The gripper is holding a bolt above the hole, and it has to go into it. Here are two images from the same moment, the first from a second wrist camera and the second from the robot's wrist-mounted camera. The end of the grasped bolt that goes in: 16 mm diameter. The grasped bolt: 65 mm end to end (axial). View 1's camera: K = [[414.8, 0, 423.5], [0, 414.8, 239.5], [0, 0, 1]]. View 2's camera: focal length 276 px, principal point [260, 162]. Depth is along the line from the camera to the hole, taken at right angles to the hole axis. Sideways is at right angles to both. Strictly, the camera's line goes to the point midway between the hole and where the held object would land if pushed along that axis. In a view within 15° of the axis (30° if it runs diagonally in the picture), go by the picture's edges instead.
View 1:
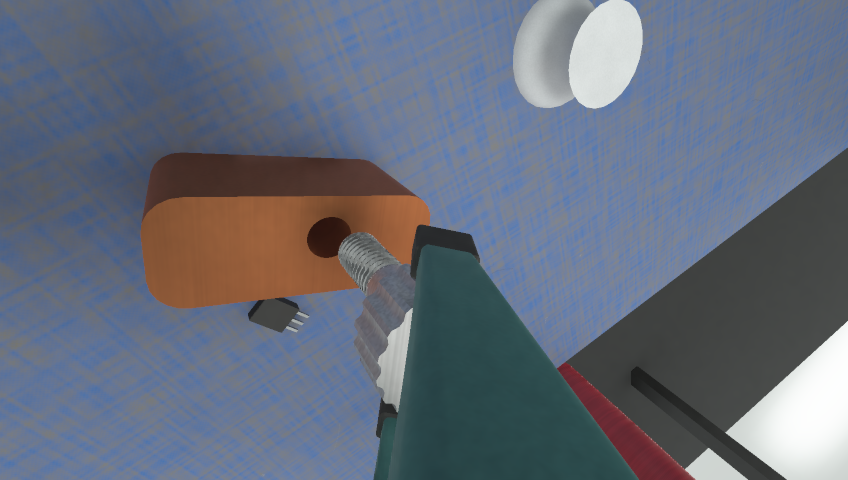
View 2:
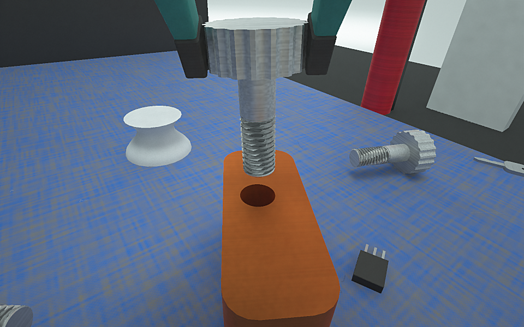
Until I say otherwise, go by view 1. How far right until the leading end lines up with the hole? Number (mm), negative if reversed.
-6

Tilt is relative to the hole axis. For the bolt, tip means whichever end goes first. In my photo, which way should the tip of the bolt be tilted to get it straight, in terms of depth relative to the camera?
Toward the camera

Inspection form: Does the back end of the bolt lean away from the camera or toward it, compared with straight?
The back end leans 2° toward the camera.

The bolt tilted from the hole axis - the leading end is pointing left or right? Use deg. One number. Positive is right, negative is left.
-2

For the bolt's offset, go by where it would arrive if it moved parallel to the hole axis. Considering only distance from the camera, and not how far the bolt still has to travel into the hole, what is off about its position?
It is too far from the camera

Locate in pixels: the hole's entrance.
[329, 237]

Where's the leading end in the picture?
[357, 250]

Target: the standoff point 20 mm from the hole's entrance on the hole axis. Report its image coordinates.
[346, 261]

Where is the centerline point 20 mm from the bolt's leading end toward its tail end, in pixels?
[378, 274]

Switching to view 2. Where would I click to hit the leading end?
[259, 168]

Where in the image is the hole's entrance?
[257, 194]

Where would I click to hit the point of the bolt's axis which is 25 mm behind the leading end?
[257, 122]

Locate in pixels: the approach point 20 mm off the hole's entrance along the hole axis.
[258, 160]

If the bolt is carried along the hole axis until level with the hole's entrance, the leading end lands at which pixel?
[258, 185]

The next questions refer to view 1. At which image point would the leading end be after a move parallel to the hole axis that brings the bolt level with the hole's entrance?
[349, 239]
